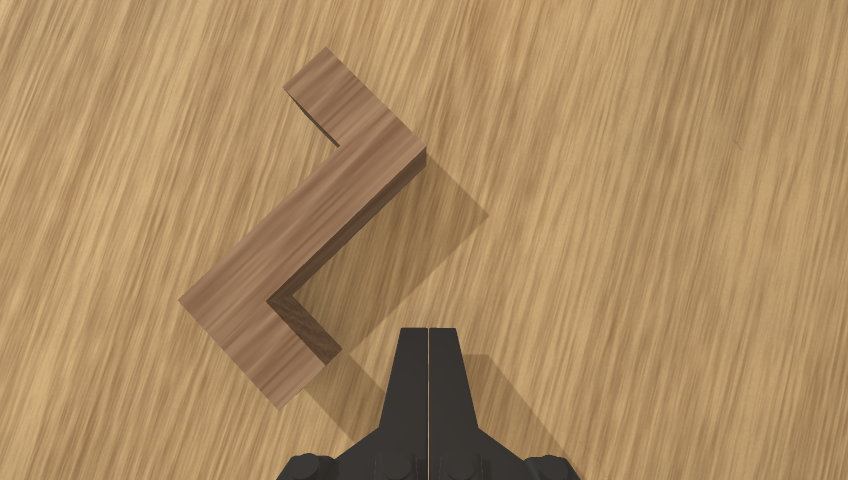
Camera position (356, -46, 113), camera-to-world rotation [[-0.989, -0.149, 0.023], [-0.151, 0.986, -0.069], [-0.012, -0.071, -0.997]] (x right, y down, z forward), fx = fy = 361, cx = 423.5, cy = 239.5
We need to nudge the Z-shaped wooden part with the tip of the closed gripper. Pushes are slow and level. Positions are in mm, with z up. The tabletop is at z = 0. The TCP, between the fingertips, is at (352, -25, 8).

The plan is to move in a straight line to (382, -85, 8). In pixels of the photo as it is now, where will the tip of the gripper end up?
(360, 122)

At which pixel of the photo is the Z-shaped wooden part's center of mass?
(314, 226)

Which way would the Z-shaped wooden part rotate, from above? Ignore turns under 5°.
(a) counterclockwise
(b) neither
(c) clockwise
a
